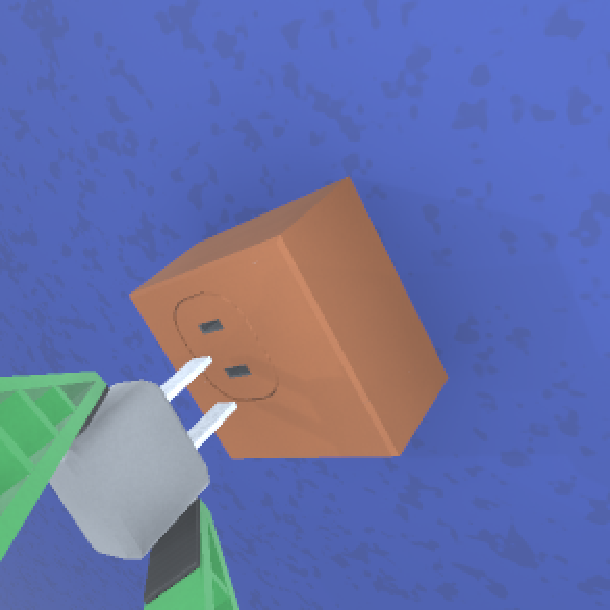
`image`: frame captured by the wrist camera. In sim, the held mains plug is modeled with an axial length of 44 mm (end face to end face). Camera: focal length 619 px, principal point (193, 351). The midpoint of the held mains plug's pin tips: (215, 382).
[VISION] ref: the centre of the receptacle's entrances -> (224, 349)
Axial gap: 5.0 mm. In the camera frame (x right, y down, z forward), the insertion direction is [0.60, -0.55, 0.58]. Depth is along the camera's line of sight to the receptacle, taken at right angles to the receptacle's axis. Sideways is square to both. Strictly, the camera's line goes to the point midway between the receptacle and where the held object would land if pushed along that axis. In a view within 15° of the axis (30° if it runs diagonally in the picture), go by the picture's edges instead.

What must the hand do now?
Turn the held mains plug 2° counterclockwise, as seen from its back end. Shift the held mains plug 4.1 mm toward the top of the picture and 4.7 mm to the near side. Then push it straight in.
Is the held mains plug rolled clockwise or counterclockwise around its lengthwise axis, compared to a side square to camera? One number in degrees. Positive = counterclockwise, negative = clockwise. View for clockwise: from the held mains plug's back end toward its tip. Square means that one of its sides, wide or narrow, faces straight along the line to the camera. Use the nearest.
-24
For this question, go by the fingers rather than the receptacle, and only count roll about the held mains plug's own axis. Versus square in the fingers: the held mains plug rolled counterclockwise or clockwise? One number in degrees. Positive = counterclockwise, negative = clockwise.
-12
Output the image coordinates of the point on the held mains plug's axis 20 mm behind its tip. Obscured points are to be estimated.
(161, 433)
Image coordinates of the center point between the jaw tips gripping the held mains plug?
(132, 458)
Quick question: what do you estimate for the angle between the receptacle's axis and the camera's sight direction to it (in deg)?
52
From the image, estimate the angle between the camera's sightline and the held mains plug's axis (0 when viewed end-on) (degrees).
54
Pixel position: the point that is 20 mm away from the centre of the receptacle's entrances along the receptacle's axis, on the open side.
(171, 400)
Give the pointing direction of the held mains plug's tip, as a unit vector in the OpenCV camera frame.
[0.61, -0.53, 0.59]
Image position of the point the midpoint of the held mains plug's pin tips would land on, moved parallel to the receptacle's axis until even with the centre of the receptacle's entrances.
(227, 370)
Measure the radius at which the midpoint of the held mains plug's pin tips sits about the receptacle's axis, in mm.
6.2
